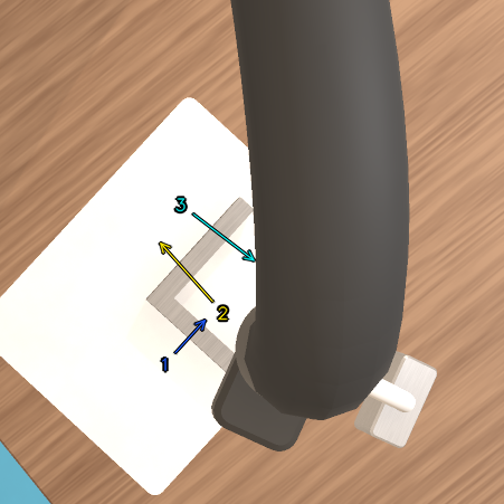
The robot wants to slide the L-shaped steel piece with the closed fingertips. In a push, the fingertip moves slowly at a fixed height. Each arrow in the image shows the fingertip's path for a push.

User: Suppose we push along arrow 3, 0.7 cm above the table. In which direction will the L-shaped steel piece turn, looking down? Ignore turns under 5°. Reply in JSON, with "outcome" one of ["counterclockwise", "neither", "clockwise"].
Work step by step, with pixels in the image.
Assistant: The push goes from [193, 214] to [253, 260].
In the image, it goes mostly right.
The center of mass is at [200, 288].
The push's line passes above the center of mass.
Pushing right, above the center of mass, turns it clockwise.
Answer: {"outcome": "clockwise"}
